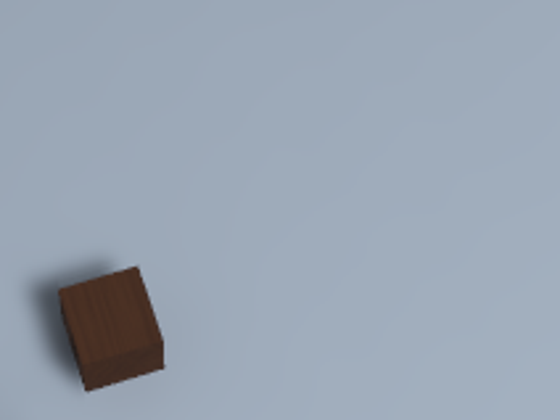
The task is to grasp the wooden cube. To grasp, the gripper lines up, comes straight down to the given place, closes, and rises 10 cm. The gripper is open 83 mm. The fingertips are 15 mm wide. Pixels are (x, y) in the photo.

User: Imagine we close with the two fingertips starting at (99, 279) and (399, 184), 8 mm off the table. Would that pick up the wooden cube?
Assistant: No.
